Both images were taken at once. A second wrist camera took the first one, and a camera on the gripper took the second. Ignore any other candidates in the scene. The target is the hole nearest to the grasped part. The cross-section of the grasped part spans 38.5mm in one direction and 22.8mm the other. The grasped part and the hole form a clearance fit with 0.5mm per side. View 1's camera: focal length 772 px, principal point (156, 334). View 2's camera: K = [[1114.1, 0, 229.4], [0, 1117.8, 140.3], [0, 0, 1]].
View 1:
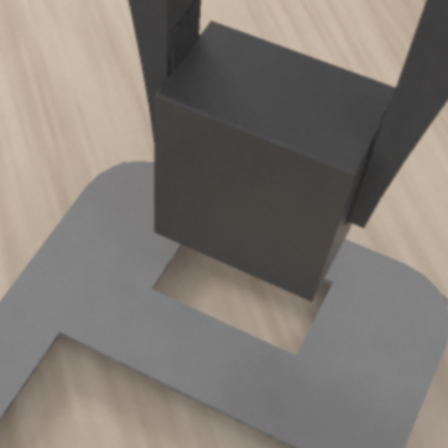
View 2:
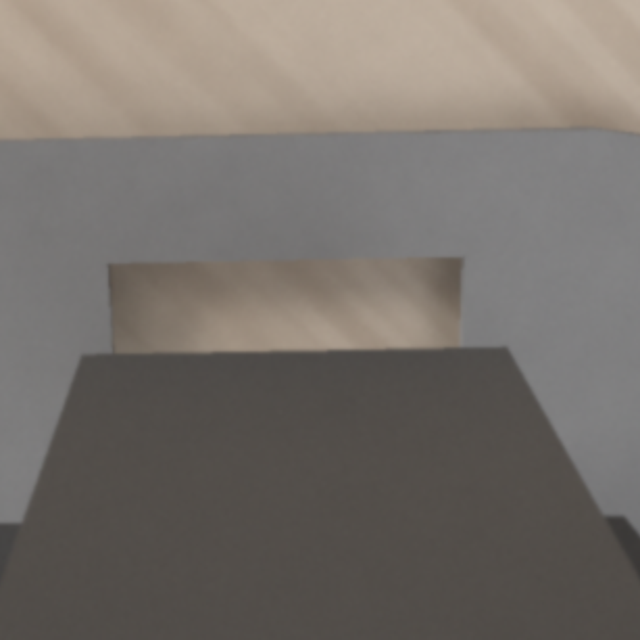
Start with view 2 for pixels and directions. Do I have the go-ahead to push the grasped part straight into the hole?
Yes. It's lined up and straight, so guide it straight in.

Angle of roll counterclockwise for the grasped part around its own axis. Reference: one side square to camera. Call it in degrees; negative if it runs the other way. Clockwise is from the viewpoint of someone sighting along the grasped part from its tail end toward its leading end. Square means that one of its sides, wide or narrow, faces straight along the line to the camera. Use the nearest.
-3.6
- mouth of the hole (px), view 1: (242, 285)
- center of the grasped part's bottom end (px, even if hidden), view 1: (252, 230)
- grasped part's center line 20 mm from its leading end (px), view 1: (263, 171)
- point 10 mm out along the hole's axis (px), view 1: (246, 263)
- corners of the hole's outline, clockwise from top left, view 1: (194, 222), (333, 281), (296, 355), (151, 288)
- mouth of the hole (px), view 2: (287, 360)
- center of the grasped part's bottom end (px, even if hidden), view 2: (295, 463)
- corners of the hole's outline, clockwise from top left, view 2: (107, 263), (464, 256), (460, 454), (117, 459)
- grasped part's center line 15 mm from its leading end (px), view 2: (302, 557)
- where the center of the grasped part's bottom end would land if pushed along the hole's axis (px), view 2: (287, 361)
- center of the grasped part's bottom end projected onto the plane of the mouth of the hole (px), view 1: (242, 285)
